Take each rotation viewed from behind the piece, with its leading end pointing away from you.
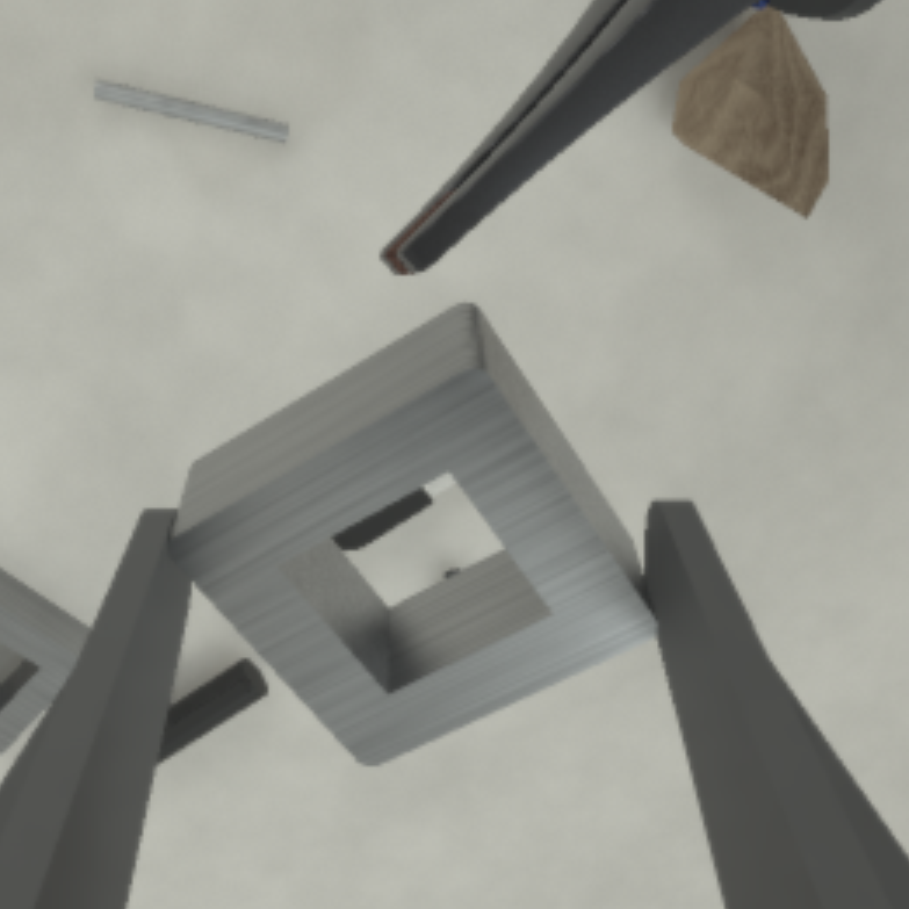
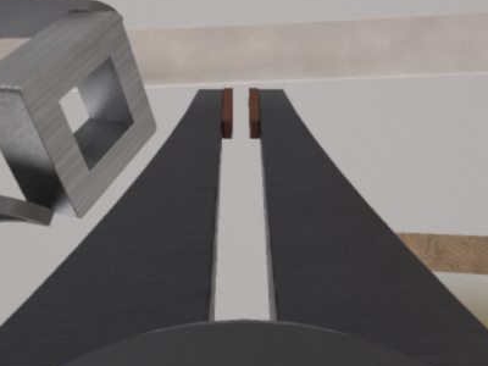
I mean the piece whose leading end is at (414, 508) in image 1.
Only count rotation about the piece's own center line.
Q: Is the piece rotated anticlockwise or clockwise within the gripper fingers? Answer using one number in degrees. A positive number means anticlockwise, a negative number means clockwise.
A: 32

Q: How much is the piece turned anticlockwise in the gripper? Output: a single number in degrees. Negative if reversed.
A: 32
